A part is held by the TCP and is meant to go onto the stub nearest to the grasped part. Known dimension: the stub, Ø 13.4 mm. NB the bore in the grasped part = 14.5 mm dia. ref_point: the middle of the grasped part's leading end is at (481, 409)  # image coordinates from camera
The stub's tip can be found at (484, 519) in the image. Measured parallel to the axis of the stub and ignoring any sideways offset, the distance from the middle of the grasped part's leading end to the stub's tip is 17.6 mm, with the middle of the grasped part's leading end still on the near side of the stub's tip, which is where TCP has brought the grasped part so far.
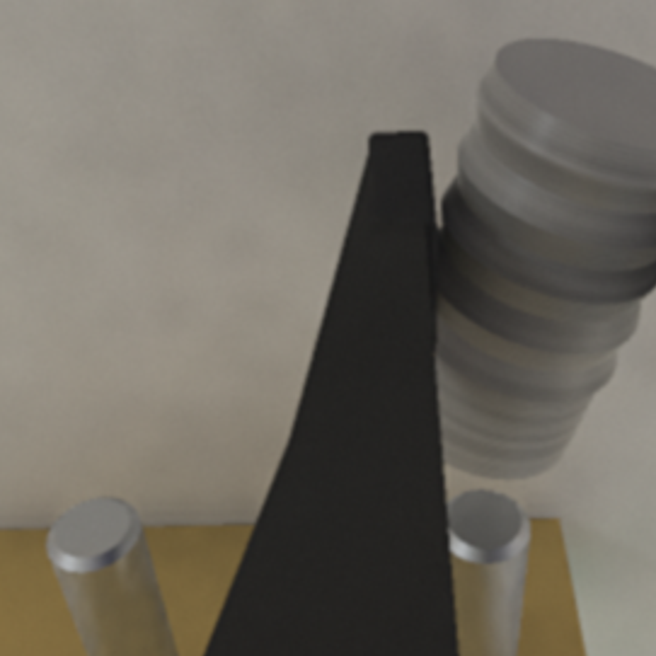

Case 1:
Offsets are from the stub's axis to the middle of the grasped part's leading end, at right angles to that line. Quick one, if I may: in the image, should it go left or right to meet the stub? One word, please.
right
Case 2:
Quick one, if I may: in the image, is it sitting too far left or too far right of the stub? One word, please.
left
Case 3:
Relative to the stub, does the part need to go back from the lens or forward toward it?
Forward toward the lens, 4.3 mm.
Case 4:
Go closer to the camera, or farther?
Closer.
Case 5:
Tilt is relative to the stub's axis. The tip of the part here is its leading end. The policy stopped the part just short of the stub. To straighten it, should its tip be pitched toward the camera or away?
Its tip should be pitched away from the camera.
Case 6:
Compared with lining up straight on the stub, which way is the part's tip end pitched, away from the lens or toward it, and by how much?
Toward the lens, 1.9°
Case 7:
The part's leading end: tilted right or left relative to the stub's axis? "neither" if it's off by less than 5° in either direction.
Left
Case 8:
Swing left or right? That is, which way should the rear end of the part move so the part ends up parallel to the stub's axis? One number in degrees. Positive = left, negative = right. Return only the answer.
13.9
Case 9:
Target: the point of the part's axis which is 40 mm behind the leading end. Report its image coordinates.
(581, 157)
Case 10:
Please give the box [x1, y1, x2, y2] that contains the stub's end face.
[447, 490, 521, 549]
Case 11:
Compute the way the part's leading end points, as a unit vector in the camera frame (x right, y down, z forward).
[-0.22, 0.78, 0.58]
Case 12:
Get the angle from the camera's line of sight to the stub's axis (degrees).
39.2°
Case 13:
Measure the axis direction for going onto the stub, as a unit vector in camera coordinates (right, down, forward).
[0.02, 0.80, 0.60]
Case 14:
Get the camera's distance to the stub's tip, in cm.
13.8 cm
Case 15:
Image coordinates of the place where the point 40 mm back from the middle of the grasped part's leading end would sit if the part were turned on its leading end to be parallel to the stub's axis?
(495, 149)
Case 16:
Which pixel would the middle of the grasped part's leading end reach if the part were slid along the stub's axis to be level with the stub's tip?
(476, 494)
